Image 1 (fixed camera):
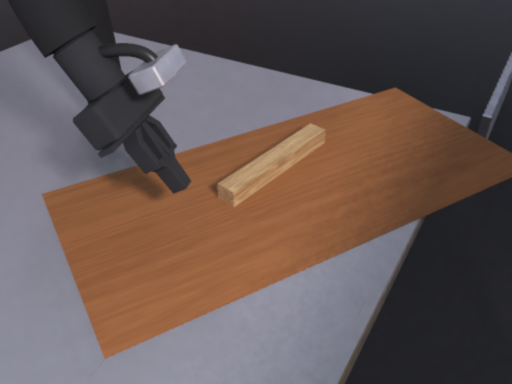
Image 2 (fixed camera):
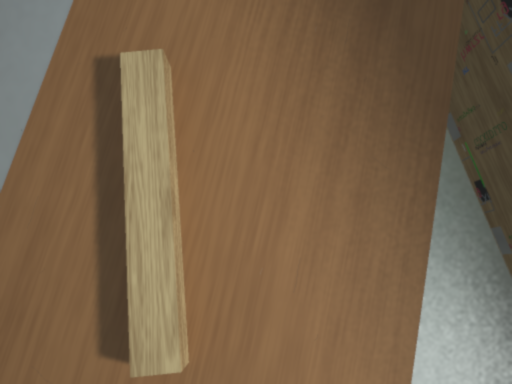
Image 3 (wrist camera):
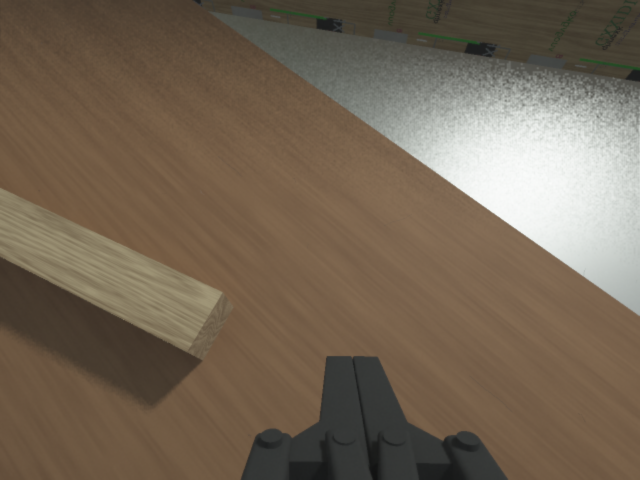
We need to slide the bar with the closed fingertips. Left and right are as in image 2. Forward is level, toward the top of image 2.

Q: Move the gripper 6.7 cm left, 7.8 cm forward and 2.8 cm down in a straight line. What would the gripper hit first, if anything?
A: Nothing
